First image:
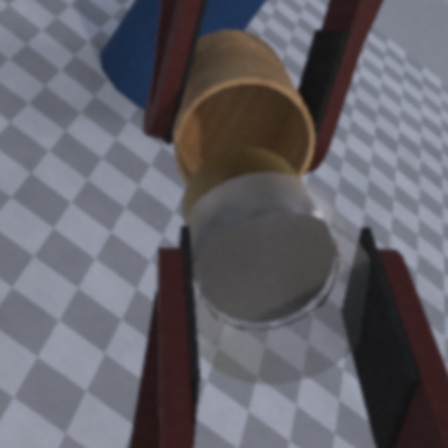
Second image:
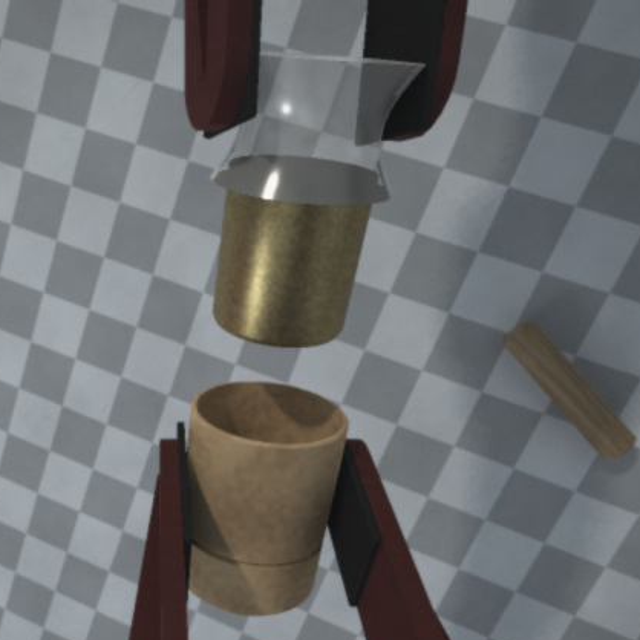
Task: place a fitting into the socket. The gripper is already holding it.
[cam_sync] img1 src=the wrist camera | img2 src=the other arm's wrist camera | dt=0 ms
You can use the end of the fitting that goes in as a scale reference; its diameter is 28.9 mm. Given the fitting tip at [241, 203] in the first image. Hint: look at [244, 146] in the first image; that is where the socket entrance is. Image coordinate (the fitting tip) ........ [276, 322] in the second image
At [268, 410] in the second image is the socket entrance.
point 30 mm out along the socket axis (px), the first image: [259, 198]
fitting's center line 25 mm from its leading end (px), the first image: [257, 246]
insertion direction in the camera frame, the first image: [0.02, -0.51, 0.86]
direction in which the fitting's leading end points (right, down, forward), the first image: [0.00, -0.44, 0.90]
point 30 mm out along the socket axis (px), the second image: [289, 276]
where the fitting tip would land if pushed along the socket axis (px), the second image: [265, 397]
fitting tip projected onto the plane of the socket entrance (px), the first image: [233, 172]
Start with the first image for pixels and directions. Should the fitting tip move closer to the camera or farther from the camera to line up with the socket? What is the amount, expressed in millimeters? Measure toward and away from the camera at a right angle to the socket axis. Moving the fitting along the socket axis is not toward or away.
6 mm closer
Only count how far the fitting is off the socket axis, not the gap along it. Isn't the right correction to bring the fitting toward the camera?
Yes
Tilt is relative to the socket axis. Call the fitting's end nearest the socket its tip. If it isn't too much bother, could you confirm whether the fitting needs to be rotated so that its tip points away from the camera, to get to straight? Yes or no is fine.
No
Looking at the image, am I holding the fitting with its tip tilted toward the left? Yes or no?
Yes
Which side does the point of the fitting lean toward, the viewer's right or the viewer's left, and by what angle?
The viewer's left, 2°
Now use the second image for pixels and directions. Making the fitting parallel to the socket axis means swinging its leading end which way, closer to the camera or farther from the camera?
closer
